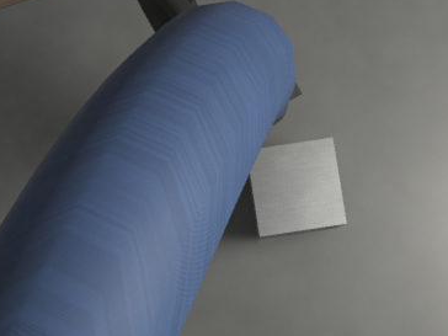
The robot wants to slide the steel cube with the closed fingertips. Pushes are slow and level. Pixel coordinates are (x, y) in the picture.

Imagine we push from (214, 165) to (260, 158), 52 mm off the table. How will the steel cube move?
It slides, and turns clockwise by about 15° (seen from above).

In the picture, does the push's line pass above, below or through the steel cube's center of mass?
Above it

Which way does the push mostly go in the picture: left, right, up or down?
right
